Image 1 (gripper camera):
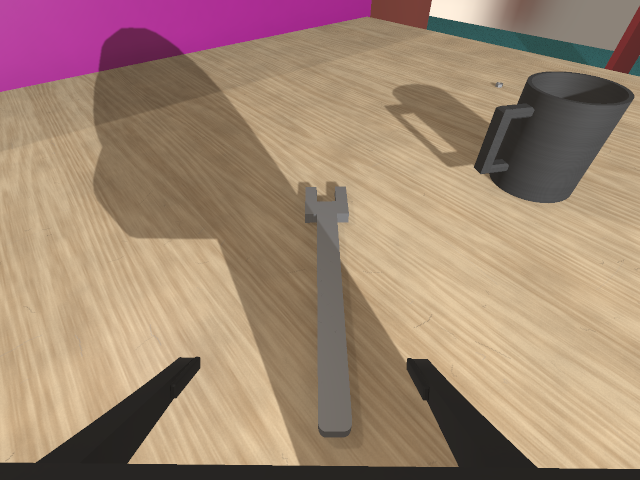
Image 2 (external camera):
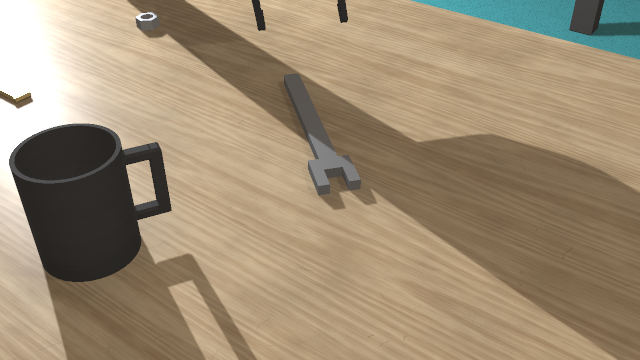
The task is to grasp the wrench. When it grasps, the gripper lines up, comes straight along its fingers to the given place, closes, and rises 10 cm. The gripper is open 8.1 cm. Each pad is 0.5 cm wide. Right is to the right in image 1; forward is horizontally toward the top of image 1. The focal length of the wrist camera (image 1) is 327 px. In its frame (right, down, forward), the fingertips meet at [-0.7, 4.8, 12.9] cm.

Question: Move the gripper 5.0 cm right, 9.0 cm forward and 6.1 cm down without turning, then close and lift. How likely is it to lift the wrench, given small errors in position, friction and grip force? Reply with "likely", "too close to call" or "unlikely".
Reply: unlikely

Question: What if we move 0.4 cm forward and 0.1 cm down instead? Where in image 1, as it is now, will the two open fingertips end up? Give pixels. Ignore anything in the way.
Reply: [203, 353] and [404, 355]

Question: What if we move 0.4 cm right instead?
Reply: [211, 362] and [416, 363]
